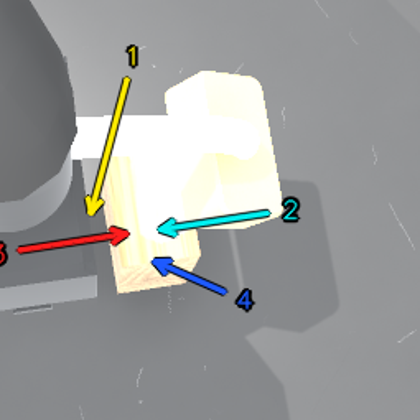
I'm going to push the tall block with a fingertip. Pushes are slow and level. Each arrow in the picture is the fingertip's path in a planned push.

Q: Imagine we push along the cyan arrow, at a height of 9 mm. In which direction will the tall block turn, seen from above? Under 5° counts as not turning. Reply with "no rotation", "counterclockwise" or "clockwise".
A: no rotation
